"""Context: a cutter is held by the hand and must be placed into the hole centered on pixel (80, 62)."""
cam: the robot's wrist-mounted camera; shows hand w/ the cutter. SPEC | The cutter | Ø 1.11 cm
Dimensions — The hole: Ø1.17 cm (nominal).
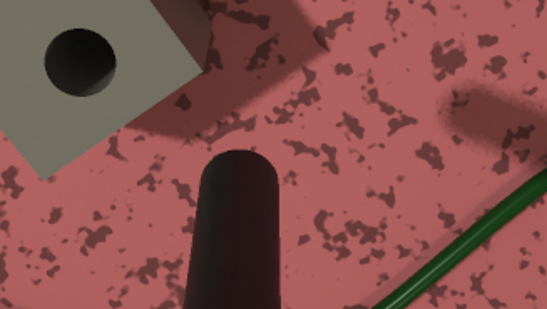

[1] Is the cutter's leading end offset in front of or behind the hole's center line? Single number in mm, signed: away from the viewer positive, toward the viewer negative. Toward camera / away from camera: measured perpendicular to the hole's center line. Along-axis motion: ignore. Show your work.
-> Leading end at (239, 181), hole at (80, 62)
Gap along the axis ≈ 32.1 mm
Pushed straight in, it lands at (243, 117)
Its miss has a component of 3.7 px away from the viewer
Scale that way ≈ 5.78 px/mm
Offset = 3.7 / 5.78 = 0.6 mm
Final answer: +0.6

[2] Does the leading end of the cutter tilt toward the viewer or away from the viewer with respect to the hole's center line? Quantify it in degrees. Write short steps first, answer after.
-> If it were straight, the cutter would be seen about 20° from end-on
It's seen about 25° from end-on
Its tail end leans 25 - 20 = 5° away from the viewer, so its leading end points toward the viewer
Final answer: 5° toward
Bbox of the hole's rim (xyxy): [44, 28, 116, 96]
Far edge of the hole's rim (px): (70, 95)
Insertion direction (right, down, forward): [-0.08, -0.23, 0.97]
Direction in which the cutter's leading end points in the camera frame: [-0.07, -0.33, 0.94]
